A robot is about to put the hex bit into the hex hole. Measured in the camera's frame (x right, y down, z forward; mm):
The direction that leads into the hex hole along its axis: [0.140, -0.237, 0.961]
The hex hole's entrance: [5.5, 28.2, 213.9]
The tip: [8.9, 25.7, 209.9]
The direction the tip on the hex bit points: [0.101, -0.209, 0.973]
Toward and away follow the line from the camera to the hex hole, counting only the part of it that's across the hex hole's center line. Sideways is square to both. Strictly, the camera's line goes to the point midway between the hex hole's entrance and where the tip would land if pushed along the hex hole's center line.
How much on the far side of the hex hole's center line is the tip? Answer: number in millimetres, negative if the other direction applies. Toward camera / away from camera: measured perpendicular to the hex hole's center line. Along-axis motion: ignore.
-4

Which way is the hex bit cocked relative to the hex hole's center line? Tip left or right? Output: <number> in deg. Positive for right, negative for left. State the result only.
-2

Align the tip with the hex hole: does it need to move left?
Yes

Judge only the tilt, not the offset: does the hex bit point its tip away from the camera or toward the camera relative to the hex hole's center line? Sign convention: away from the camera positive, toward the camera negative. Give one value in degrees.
2
